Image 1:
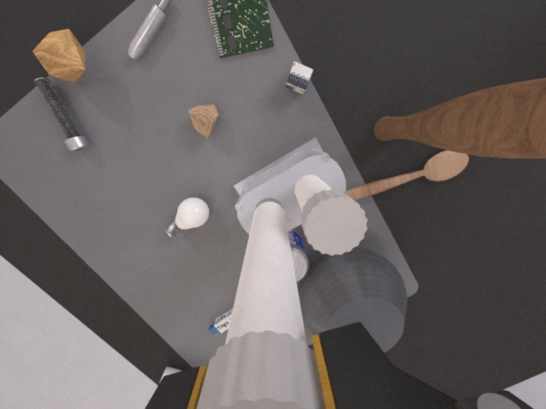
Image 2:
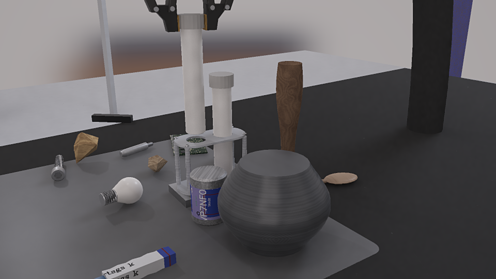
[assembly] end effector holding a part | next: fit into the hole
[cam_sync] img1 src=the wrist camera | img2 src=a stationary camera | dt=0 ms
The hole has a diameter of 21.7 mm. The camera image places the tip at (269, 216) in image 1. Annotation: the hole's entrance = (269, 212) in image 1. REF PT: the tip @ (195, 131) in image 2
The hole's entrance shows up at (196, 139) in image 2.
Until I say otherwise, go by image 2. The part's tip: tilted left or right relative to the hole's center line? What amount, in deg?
0°
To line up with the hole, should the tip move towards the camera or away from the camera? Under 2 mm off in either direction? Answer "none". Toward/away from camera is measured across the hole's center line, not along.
none
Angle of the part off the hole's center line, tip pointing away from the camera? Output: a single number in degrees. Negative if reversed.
0
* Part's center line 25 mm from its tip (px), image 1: (269, 230)
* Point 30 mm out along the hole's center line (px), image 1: (269, 229)
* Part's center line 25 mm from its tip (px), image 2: (194, 109)
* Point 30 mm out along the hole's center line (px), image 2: (194, 112)
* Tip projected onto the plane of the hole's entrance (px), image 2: (196, 139)
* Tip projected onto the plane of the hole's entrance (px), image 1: (269, 212)
